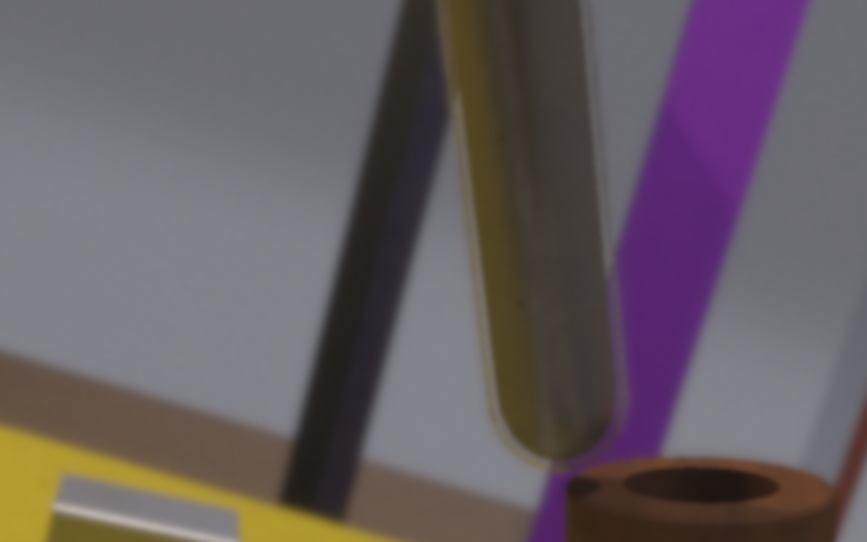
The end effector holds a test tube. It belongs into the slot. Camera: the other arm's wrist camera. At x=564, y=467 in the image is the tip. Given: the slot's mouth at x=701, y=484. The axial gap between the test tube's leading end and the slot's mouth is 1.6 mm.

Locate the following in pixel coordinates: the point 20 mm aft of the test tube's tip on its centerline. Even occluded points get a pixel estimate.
x=538, y=220
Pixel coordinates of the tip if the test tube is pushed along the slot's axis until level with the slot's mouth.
x=564, y=486
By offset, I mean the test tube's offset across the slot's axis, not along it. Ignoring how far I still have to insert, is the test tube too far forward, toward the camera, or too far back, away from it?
It's too far forward.
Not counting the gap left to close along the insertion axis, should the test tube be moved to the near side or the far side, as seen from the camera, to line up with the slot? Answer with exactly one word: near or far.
far
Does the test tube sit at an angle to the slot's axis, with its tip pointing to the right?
yes
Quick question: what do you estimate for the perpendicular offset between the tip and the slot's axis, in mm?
12
